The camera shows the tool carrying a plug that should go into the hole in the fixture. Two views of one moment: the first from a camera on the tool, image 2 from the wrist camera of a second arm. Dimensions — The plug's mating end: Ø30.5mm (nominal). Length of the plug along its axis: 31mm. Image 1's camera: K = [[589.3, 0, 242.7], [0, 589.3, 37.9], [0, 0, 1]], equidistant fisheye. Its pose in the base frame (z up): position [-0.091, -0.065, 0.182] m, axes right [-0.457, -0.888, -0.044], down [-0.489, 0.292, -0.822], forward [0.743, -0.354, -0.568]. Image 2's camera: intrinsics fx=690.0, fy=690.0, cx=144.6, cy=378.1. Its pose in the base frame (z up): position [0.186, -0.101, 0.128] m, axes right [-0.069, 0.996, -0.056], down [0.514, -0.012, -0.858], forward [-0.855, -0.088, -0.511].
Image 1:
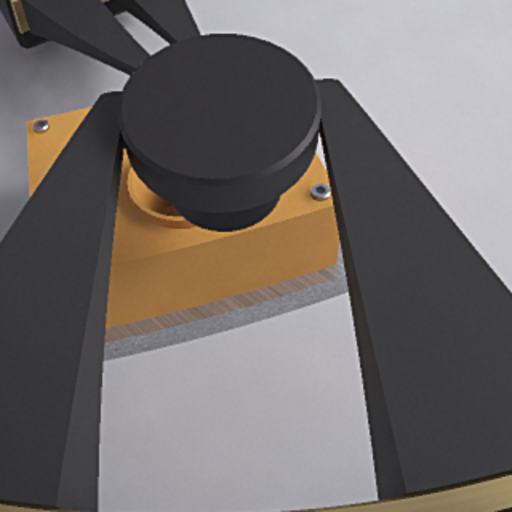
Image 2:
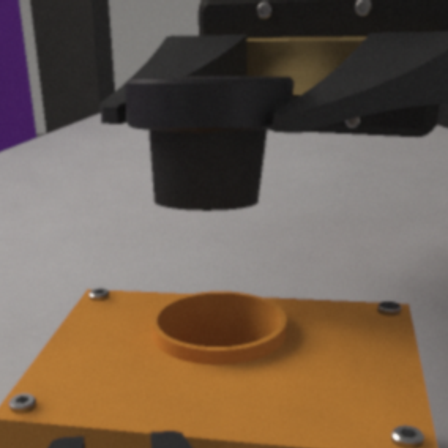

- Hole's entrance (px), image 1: [183, 176]
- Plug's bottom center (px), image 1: [225, 182]
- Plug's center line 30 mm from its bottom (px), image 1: [219, 100]
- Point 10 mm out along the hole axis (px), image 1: [179, 153]
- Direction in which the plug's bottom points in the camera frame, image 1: [0.02, 0.75, 0.66]
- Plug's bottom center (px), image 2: [205, 201]
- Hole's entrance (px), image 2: [218, 318]
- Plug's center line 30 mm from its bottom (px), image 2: [208, 81]
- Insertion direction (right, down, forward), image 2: [0.06, 0.86, 0.51]
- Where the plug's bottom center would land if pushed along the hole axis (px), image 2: [206, 277]
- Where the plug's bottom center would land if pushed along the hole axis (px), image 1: [230, 235]
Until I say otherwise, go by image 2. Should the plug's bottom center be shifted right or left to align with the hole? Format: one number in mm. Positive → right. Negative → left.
3.0
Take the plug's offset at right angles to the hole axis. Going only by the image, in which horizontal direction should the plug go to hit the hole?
Rightward
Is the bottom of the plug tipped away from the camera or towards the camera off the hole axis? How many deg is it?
Towards, 7°
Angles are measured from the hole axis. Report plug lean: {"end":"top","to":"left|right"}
{"end":"top","to":"right"}
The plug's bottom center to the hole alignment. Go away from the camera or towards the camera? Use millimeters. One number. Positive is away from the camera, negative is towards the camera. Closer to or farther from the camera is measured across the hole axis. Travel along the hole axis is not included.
-26.8
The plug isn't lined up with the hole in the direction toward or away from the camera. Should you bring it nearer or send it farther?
Nearer
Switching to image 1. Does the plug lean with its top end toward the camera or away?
toward
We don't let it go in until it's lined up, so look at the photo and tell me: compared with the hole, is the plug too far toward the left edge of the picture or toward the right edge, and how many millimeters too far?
Toward the right edge, 11.1 mm
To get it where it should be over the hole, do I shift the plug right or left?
left
